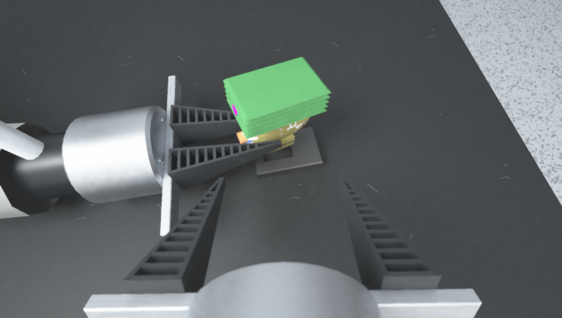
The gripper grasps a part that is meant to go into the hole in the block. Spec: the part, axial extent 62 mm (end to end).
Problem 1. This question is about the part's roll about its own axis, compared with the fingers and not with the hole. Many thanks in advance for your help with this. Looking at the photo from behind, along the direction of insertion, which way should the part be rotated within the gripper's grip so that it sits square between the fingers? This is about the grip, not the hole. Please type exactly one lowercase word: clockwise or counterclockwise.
clockwise
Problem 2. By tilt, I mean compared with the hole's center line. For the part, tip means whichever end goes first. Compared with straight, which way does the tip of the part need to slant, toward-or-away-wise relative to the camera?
Away from the camera
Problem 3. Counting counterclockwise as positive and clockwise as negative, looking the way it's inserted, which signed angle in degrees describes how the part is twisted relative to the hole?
15°
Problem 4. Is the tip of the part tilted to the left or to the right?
The tip is tilted to the left.
